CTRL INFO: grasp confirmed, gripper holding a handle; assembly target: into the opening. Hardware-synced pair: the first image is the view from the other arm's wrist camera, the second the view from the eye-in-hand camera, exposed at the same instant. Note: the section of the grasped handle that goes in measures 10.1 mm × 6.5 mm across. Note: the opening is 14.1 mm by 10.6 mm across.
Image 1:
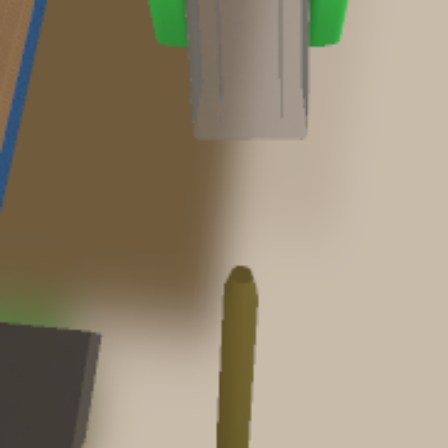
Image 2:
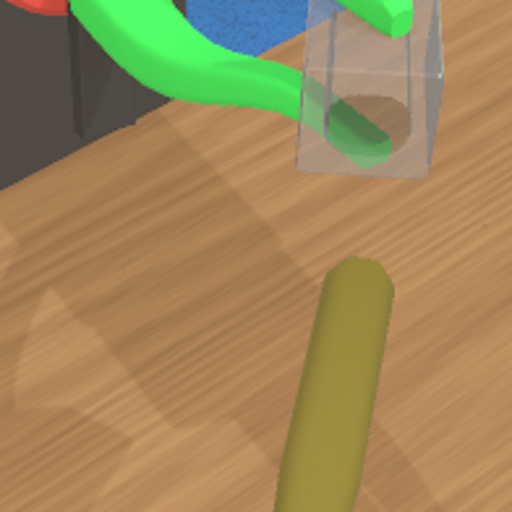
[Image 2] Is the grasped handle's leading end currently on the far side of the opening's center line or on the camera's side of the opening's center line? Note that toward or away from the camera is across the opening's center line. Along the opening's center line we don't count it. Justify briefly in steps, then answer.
Image 2: leading end at (362, 268), opening at (367, 126)
Image 1: leading end at (241, 274), opening at (251, 111)
Let g be the gap along the axis, d the offset away from image 2's camera, and s the offset to the right in image 2
s ≈ -0.2 mm
In image 2 it looks 19.3 mm out along the axis: 0.49 g + 0.87 d = 19.3
In image 1 it looks 31.4 mm out along the axis: 0.9 g - 0.05 d - 0.43 s = 31.4
Solving: g = 34.9 mm, d = 2.5 mm
So: Far side

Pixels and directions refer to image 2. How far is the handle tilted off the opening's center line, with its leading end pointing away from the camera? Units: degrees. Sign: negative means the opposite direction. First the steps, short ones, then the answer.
Leading end at (362, 268)
30 mm back along its center line: (331, 419)
If it were straight, that would be at (359, 410)
The difference has a component of 10.6 px away from the camera
At about 5.84 px/mm, that's 10.6 / 5.84 = 1.8 mm
Its tail end leans asin(1.8 / 30) = 3° that way, so its leading end points towards the camera
So: -3
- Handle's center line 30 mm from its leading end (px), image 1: (234, 402)
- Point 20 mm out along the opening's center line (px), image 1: (253, 209)
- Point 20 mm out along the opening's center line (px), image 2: (365, 195)
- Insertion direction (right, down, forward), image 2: [0.12, -0.74, 0.66]
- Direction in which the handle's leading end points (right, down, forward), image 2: [0.22, -0.77, 0.60]
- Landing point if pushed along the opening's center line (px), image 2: (365, 140)
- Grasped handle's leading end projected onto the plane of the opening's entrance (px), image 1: (237, 111)

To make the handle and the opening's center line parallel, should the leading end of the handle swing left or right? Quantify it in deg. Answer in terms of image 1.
Left, 4°

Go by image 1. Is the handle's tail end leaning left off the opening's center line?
Yes
